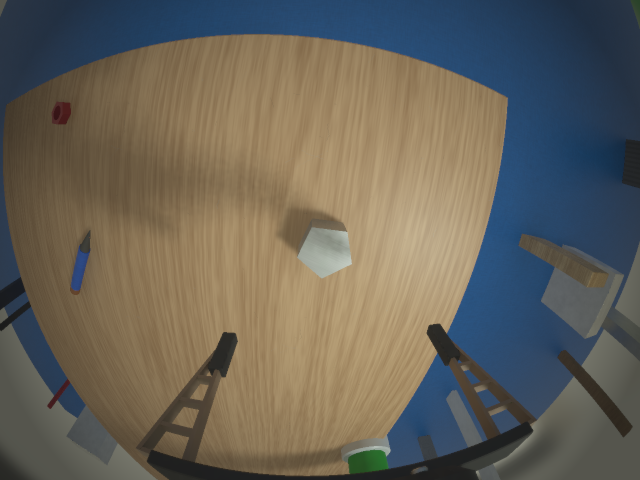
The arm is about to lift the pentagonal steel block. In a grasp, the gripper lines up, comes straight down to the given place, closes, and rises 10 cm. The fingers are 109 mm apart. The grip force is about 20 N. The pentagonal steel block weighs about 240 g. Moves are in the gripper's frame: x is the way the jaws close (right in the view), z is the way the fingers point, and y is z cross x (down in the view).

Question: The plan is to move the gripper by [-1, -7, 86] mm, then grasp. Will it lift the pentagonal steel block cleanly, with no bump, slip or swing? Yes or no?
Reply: No
